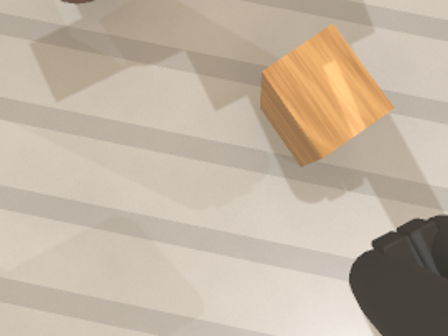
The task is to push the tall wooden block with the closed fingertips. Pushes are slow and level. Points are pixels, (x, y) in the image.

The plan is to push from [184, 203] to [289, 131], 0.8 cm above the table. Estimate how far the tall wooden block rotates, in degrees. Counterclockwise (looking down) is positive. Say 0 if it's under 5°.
0
